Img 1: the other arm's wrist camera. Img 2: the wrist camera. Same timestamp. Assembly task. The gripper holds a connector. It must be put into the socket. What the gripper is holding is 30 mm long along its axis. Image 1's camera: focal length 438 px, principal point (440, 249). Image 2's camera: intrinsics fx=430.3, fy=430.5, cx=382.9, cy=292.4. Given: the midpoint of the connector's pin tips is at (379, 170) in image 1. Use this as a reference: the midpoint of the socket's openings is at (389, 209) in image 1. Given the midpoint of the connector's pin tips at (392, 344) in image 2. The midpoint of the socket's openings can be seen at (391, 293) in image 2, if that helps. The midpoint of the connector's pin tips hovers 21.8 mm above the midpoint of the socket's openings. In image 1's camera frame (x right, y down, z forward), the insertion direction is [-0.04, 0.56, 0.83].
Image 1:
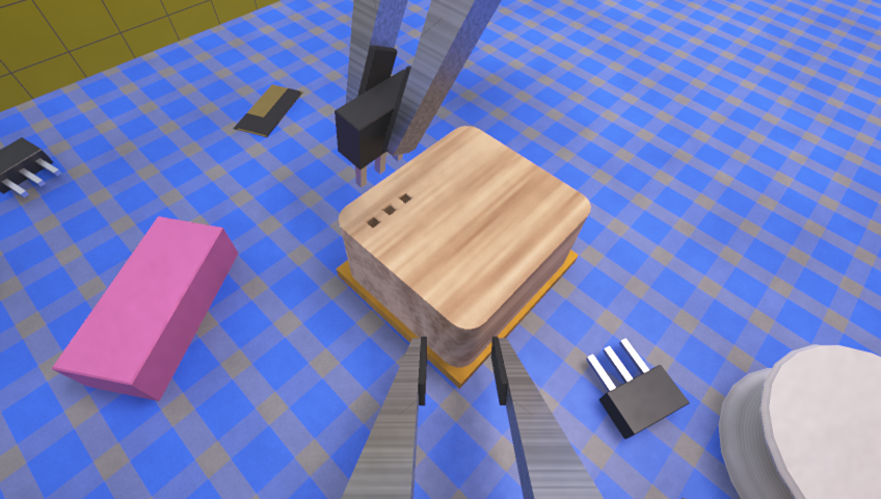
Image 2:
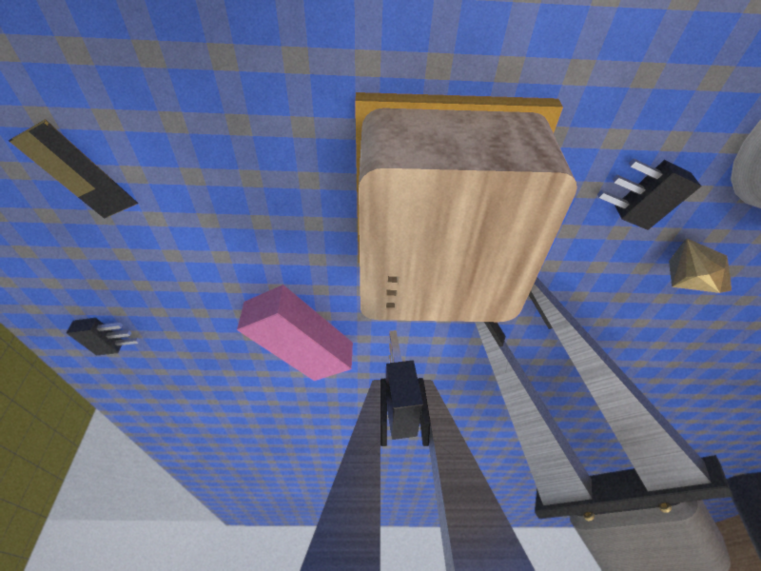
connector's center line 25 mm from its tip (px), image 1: (382, 111)
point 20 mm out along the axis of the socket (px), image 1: (386, 170)
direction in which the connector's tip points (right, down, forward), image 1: [-0.14, 0.48, 0.86]
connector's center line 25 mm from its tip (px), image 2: (403, 409)
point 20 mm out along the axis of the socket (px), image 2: (392, 336)
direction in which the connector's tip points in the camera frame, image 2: [-0.14, -0.77, 0.63]
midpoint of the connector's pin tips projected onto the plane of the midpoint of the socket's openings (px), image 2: (391, 298)
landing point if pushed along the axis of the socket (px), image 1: (384, 213)
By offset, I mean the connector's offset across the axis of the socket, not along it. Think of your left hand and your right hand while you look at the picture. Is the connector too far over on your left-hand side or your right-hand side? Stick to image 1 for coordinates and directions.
It's too far over on the left-hand side.
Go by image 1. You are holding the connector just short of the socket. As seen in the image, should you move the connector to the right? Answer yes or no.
Yes
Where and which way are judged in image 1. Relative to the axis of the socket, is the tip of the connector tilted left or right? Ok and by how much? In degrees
left, 5.1°
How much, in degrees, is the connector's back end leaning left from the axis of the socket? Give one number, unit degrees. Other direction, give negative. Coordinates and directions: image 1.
-5.1
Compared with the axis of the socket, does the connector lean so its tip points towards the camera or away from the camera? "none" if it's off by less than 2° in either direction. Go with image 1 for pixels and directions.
away
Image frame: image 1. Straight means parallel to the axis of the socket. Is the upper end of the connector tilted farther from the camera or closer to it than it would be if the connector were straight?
closer
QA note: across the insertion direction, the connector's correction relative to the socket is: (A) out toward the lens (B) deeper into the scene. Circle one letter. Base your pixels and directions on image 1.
B
